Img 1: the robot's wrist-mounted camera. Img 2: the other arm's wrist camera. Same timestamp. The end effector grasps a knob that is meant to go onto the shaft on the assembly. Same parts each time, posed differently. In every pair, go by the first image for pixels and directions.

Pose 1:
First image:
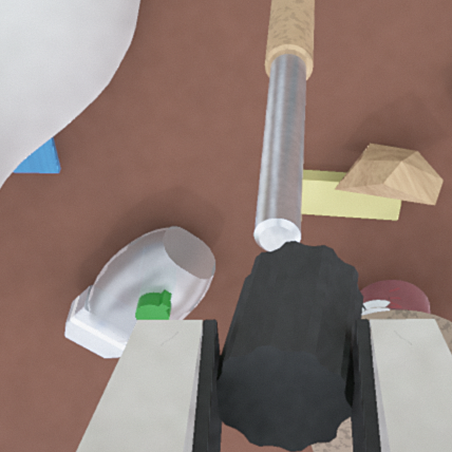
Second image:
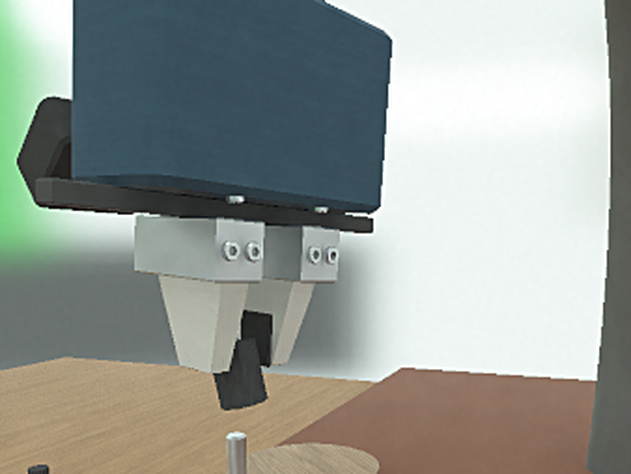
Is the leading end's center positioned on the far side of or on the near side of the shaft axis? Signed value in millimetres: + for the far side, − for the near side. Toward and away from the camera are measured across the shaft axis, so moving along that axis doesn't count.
0.0

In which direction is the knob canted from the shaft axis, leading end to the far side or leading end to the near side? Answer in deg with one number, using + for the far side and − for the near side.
10
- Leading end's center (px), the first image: x=303, y=291
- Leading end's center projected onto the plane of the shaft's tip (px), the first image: x=305, y=241
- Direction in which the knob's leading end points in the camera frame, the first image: [0.14, -0.53, 0.84]

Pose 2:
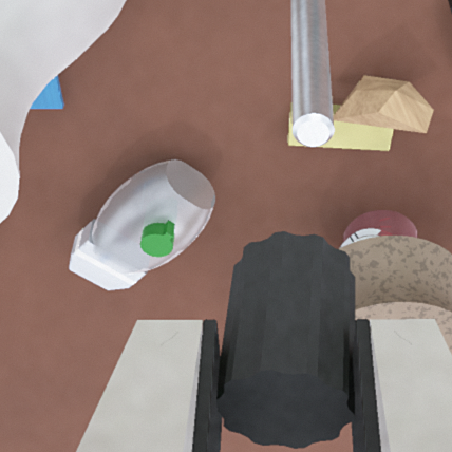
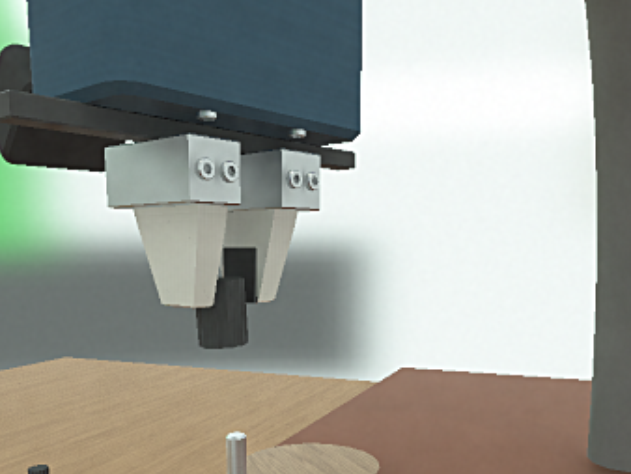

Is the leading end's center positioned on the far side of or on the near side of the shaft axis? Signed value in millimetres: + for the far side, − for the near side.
-1.1

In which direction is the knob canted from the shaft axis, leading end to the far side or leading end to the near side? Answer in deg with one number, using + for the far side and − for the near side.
0
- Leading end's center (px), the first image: x=294, y=274
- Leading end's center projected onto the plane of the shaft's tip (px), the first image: x=292, y=128
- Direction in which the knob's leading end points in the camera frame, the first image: [0.06, -0.71, 0.71]
